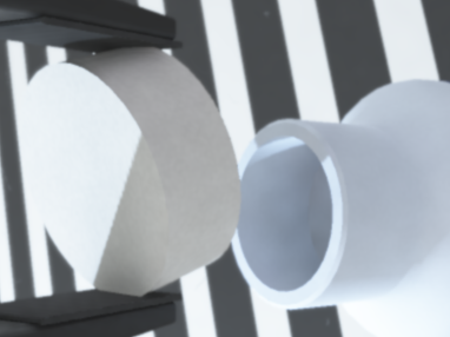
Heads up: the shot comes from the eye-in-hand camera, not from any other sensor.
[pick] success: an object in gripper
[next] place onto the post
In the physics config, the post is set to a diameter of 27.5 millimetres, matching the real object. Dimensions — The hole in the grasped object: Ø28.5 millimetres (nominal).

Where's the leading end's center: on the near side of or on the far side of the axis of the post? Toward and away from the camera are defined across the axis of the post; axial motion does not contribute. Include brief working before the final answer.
Leading end at (163, 158), post at (281, 213)
Gap along the axis ≈ 14.5 mm
Pushed straight on, it lands at (247, 161)
Its miss has a component of 35.4 px to the far side
Scale that way ≈ 4.08 px/mm
Offset = 35.4 / 4.08 = 8.7 mm
=> Far side
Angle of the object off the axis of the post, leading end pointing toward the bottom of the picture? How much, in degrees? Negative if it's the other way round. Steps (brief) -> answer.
Leading end at (163, 158)
10 mm back along its center line: (102, 179)
If it were straight, that would be at (97, 155)
The difference has a component of 23.8 px toward the bottom of the picture
At about 7.5 px/mm, that's 23.8 / 7.5 = 3.2 mm
Its tail end leans asin(3.2 / 10) = 19° that way, so its leading end points toward the top of the picture
=> -19
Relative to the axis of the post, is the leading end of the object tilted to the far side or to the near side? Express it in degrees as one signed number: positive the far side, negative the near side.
4
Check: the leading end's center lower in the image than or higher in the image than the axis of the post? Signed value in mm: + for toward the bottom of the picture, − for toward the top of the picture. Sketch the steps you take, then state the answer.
Leading end at (163, 158), post at (281, 213)
Gap along the axis ≈ 14.5 mm
Pushed straight on, it lands at (247, 161)
Its miss has a component of 51.6 px toward the top of the picture
Scale that way ≈ 6.74 px/mm
Offset = 51.6 / 6.74 = 7.7 mm
=> -7.7
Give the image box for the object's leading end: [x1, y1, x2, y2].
[93, 45, 241, 265]
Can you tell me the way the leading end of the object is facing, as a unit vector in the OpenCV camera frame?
[0.64, -0.29, 0.71]
